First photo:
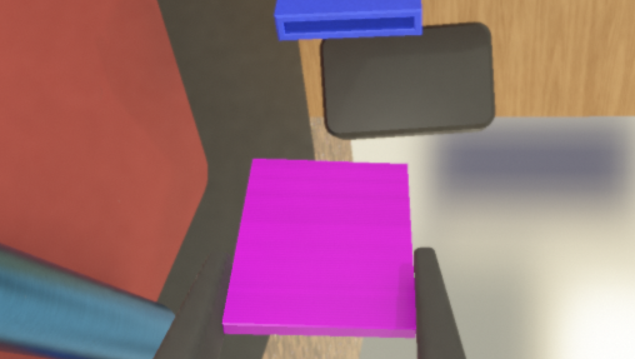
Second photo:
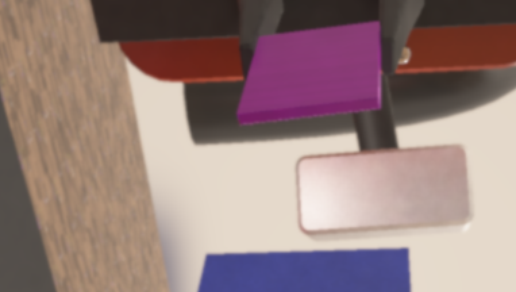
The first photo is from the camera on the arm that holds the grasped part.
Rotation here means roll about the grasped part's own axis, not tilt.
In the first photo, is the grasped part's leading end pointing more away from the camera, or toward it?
away
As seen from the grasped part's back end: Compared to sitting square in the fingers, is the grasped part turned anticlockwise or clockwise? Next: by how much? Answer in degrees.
clockwise, 5°
